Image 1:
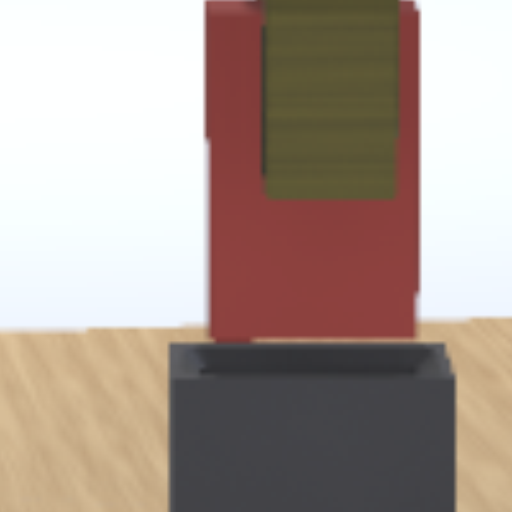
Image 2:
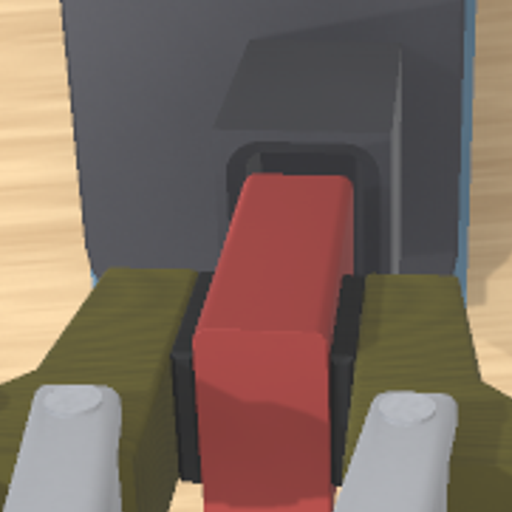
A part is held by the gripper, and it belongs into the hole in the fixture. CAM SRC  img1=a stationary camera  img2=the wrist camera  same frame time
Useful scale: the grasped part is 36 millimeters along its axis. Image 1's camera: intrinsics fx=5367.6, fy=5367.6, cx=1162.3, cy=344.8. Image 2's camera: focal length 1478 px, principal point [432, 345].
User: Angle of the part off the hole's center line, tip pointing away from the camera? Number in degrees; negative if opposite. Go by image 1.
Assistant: 0
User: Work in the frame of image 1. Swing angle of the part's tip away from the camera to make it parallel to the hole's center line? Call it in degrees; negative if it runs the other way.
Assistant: 0
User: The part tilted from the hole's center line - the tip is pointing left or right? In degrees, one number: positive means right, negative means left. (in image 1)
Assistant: 0
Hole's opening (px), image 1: [310, 360]
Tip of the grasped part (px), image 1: [312, 330]
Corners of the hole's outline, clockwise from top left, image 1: [199, 349], [416, 348], [423, 372], [201, 373]
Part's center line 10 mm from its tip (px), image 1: [312, 241]
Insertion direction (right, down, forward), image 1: [-0.03, 0.98, 0.20]
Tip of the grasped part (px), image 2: [300, 269]
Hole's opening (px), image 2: [305, 258]
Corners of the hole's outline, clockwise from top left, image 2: [243, 158], [362, 160], [362, 351], [251, 349]
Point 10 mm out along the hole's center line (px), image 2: [296, 297]
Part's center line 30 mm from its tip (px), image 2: [271, 406]
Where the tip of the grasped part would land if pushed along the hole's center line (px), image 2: [303, 256]
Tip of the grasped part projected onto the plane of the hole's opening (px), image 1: [312, 360]
